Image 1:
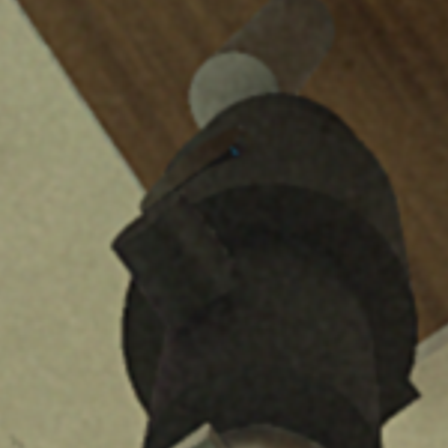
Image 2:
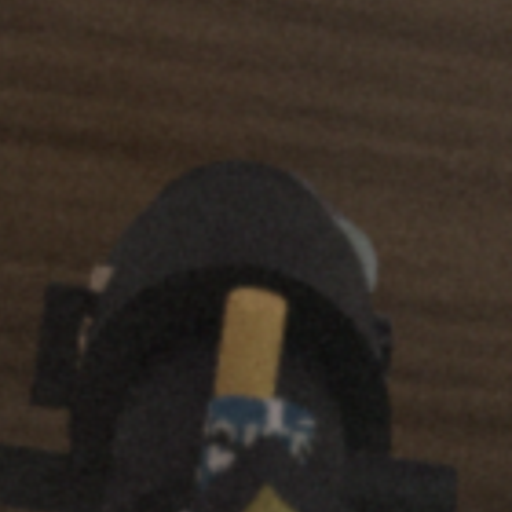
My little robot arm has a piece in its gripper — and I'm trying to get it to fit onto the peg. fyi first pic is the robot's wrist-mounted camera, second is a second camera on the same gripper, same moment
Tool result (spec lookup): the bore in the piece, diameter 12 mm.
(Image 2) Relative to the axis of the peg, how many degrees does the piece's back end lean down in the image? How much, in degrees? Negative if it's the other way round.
7

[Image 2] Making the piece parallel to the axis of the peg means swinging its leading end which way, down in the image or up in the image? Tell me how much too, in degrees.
Down, 7°

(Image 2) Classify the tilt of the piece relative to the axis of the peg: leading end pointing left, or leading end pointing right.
Right

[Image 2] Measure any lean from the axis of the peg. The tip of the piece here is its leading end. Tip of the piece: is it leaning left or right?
Right.

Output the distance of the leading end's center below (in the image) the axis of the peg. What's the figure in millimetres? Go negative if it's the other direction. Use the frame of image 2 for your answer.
-2

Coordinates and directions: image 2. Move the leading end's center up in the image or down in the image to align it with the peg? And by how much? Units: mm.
Down, 2 mm
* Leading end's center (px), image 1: (277, 187)
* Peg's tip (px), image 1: (235, 99)
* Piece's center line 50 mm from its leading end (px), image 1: (267, 363)
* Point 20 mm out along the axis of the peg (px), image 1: (195, 145)
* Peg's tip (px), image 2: (326, 269)
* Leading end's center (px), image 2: (235, 262)
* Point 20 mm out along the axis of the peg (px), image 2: (359, 308)
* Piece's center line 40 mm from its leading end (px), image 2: (230, 411)
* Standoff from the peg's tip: 4 mm
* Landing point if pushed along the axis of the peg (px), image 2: (231, 255)
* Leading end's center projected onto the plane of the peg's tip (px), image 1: (284, 176)
